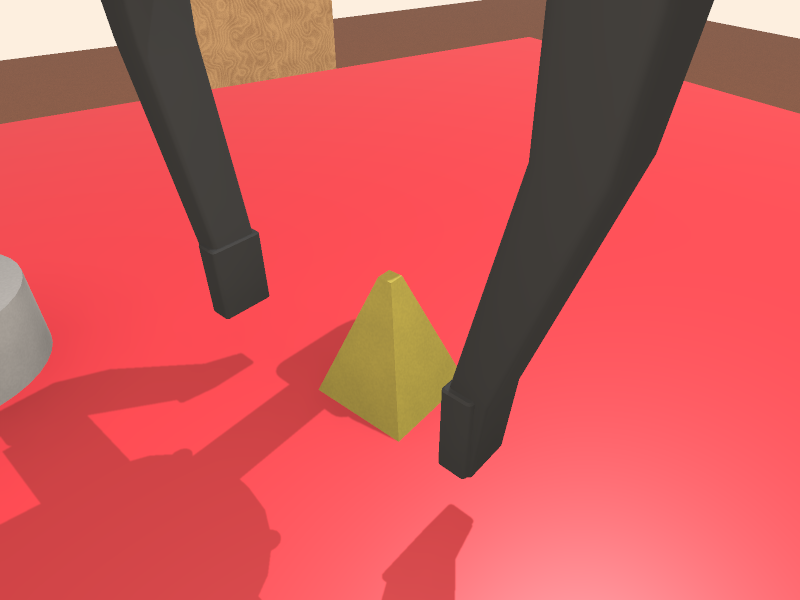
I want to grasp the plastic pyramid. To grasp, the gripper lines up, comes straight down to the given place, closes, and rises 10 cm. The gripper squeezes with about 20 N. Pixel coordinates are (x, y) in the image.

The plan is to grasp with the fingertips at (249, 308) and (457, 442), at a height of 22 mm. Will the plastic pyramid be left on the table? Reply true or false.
true
